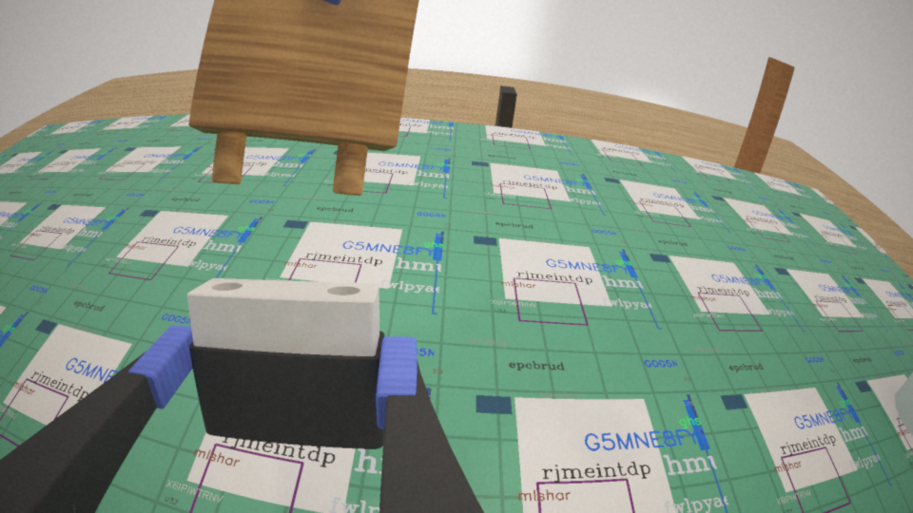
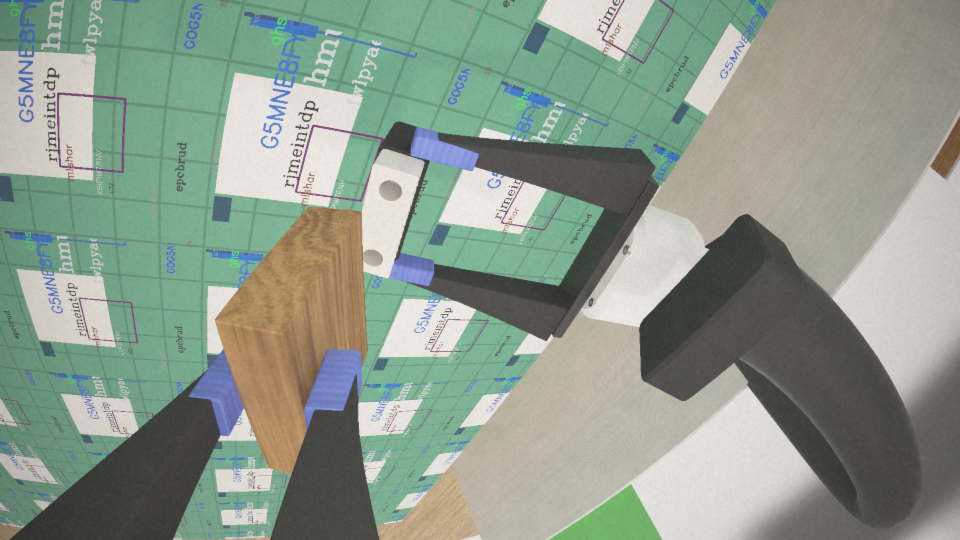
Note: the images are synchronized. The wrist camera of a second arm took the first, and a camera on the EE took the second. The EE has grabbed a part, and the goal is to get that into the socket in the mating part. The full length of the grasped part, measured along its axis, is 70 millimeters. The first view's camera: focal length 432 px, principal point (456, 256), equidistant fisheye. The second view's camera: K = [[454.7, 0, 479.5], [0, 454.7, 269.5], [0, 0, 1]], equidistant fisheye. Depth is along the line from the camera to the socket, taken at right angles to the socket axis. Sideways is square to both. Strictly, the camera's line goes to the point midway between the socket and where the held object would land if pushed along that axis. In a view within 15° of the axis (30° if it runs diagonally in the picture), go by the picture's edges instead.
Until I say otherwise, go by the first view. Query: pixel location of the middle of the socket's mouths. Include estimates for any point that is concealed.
(283, 288)
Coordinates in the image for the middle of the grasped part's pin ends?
(286, 188)
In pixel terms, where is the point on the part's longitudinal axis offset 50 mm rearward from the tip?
(314, 15)
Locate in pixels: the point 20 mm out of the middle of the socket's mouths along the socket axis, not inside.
(280, 215)
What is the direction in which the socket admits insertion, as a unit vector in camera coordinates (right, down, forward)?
[-0.04, 0.98, 0.19]
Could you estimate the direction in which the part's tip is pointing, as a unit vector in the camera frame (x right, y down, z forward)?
[-0.13, 0.98, 0.13]
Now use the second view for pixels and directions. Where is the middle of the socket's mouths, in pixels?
(380, 226)
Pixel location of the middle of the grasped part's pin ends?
(352, 262)
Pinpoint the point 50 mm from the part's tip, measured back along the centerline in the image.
(300, 359)
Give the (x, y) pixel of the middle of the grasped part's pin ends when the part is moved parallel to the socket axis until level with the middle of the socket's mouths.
(370, 222)
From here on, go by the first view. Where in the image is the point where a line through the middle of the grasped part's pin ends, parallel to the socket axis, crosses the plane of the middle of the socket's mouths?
(288, 284)
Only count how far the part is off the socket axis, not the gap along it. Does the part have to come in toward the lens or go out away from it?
in
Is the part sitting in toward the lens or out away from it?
out
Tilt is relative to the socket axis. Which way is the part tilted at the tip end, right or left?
Left
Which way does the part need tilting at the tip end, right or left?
Right
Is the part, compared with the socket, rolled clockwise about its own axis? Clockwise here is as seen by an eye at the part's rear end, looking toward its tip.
No
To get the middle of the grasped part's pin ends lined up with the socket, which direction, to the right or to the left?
Left
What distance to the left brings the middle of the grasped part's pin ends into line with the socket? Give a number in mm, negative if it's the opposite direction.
1.6
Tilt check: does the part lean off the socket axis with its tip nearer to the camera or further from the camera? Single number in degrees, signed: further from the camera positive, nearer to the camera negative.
-1.1
